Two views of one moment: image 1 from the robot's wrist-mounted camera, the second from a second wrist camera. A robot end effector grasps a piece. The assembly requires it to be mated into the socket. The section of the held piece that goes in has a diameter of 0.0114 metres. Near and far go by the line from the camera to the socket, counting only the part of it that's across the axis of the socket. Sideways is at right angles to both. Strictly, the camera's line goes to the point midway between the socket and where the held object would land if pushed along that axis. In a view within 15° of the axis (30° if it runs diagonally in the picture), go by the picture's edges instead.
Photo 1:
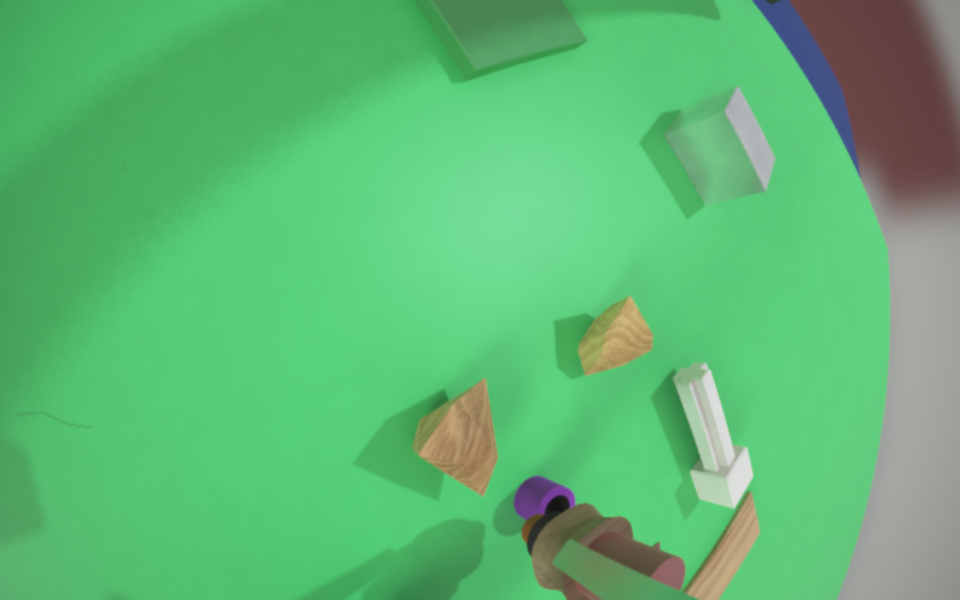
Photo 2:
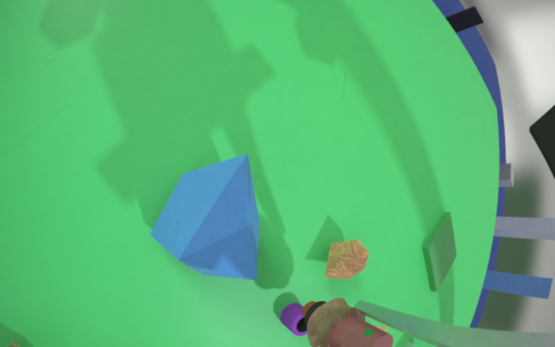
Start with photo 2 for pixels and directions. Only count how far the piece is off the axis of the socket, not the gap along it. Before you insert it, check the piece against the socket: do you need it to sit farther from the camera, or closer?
Farther
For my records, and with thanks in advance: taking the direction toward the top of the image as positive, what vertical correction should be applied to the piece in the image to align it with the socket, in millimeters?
-9 mm
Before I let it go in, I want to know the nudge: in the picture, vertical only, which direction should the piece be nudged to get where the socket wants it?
Down
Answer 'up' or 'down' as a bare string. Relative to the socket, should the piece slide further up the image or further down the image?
down
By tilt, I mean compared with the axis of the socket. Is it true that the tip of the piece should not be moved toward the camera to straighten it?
Yes
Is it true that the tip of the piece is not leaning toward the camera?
No
